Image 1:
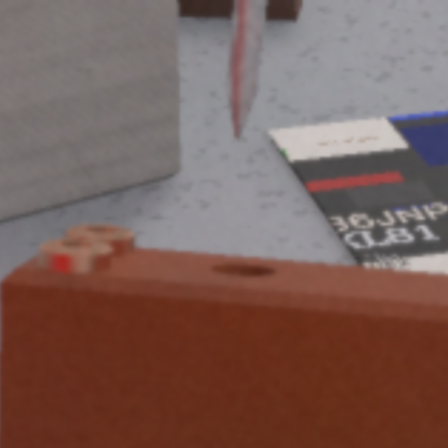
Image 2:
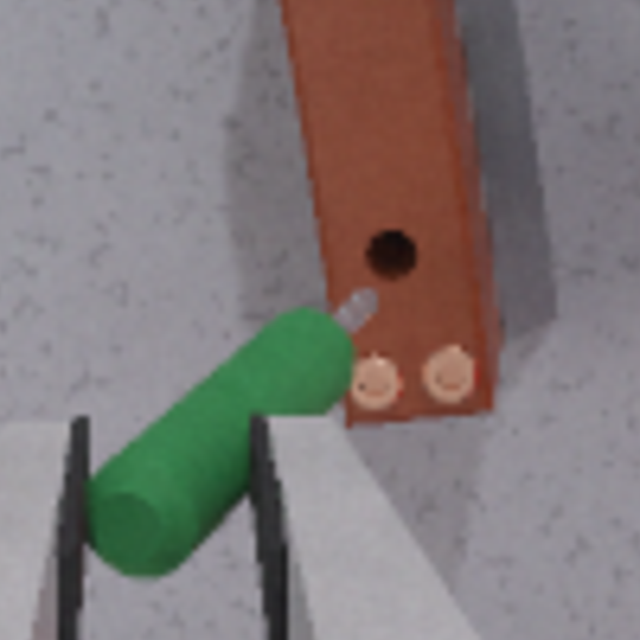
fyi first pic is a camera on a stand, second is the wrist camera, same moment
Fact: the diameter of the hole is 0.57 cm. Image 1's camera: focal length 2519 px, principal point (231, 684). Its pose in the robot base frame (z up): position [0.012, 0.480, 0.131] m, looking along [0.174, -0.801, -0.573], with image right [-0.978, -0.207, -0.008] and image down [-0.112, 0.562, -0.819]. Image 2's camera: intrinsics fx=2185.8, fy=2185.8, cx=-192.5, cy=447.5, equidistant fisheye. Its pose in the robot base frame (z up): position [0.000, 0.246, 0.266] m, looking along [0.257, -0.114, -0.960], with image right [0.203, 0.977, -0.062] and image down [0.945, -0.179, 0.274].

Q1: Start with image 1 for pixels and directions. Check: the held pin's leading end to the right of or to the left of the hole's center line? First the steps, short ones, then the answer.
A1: Tip at (237, 139), hole at (242, 270)
Gap along the axis ≈ 11.0 mm
Pushed straight in, it lands at (231, 267)
Its miss has a component of 11.9 px to the left
Scale that way ≈ 11.52 px/mm
Offset = 11.9 / 11.52 = 1.0 mm
So: Left

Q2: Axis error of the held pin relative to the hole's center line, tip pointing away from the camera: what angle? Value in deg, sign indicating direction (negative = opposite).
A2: -11

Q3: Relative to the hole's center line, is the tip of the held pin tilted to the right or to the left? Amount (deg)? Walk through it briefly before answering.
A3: Tip at (237, 139)
10 mm back along its center line: (248, 19)
If it were straight, that would be at (243, 18)
The difference has a component of 5.5 px to the right
At about 11.83 px/mm, that's 5.5 / 11.83 = 0.5 mm
Its tail end leans asin(0.5 / 10) = 3° that way, so its tip points to the left
So: Left, 3°

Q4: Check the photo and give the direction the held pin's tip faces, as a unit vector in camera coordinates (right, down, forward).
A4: [-0.10, 0.98, 0.16]

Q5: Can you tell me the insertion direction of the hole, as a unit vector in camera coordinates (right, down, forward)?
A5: [-0.05, 0.94, 0.34]

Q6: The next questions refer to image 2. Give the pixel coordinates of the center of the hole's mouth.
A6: (391, 254)

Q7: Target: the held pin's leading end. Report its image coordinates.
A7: (376, 291)

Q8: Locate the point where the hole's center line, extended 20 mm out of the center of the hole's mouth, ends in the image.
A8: (377, 301)

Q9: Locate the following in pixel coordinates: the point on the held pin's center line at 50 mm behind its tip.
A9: (218, 442)

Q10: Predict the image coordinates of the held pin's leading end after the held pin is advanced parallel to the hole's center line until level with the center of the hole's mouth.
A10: (384, 267)
